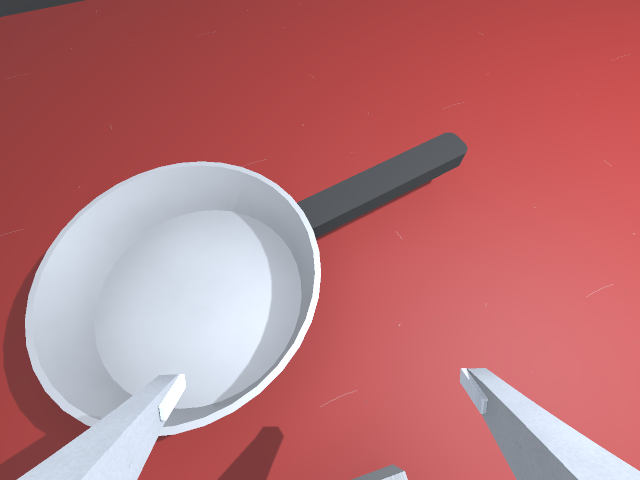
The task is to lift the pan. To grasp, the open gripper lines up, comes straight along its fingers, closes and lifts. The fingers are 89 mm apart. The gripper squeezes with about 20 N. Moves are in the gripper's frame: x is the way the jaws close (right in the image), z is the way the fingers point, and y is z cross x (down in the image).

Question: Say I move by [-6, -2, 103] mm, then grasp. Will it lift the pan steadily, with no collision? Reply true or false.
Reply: false

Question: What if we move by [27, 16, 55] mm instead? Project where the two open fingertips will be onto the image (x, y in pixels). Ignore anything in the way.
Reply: [285, 341] and [467, 337]

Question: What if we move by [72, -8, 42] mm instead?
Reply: [382, 302] and [586, 297]
